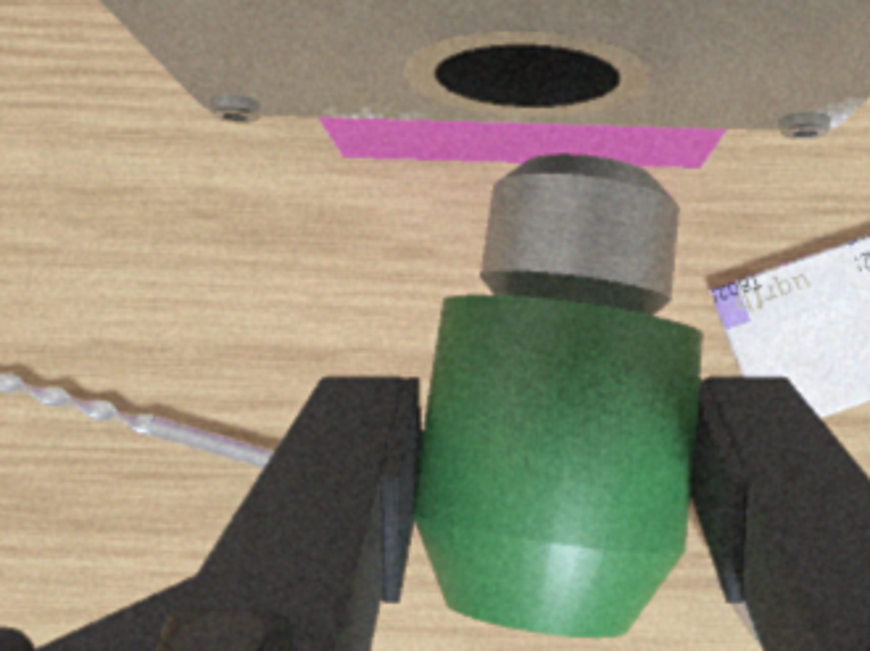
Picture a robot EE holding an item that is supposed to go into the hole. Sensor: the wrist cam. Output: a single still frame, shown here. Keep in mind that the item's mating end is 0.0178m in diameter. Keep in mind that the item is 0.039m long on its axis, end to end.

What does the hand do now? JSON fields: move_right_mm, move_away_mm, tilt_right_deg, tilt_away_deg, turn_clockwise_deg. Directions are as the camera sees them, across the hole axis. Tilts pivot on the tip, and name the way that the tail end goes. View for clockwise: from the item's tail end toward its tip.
{"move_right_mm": -6.1, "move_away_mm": -1.4, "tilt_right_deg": 6, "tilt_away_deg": 0, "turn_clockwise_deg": 0}
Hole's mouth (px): (527, 78)
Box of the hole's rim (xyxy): [433, 43, 621, 107]
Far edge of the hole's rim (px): (529, 107)
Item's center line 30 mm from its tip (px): (549, 501)
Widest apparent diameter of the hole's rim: 188 px
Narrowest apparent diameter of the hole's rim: 64 px
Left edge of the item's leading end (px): (524, 164)
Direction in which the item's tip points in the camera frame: [0.13, -0.95, 0.28]
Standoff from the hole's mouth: 9.0 mm
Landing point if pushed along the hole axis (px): (589, 84)
